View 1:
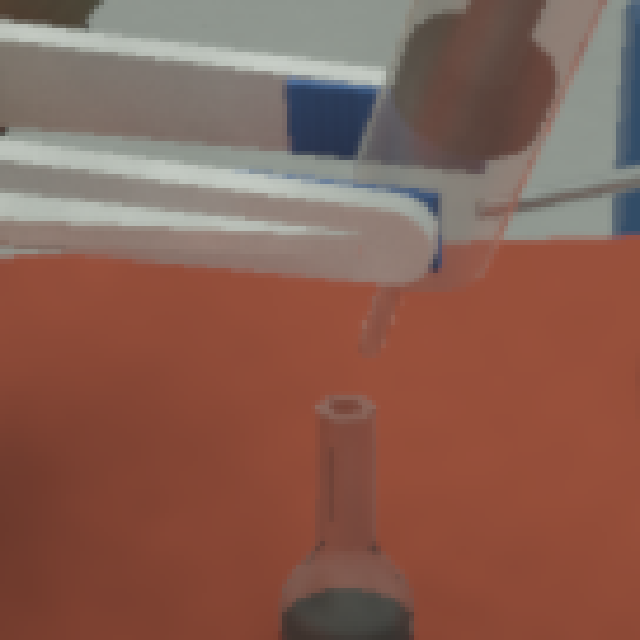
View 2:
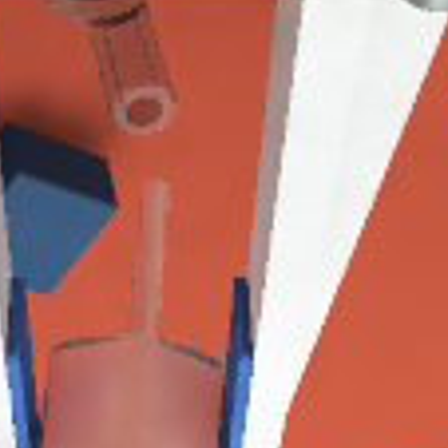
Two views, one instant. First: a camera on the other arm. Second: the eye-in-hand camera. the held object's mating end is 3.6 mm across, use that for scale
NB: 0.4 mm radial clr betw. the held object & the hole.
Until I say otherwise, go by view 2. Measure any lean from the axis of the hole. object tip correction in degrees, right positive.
-20
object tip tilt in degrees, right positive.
20
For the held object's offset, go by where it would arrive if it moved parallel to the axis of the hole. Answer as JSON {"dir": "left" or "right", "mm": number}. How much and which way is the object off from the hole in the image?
{"dir": "left", "mm": 1}
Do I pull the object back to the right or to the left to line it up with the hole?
right
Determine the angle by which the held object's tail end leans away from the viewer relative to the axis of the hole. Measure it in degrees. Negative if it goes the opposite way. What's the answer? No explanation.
17
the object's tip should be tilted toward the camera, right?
no
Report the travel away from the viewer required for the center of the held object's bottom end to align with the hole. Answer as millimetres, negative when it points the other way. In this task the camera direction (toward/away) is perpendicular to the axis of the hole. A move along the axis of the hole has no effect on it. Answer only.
-3
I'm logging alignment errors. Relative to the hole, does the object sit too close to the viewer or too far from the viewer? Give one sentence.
It sits too far from the viewer.
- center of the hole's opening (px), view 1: (346, 406)
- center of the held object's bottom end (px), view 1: (368, 349)
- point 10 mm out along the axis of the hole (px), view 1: (345, 338)
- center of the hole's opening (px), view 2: (144, 111)
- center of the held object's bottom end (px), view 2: (156, 184)
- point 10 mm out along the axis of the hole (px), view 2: (161, 171)
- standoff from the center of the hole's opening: 9 mm
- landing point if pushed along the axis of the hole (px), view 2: (142, 132)
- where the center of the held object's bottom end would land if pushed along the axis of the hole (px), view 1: (368, 410)
